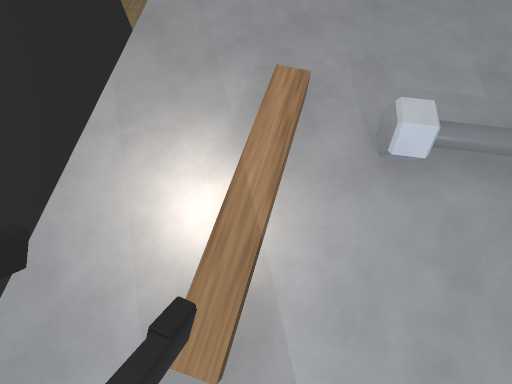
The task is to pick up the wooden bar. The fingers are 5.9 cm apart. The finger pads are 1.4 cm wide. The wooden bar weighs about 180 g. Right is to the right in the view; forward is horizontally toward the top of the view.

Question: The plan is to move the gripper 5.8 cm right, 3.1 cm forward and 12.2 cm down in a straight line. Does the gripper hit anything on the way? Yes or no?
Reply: Yes
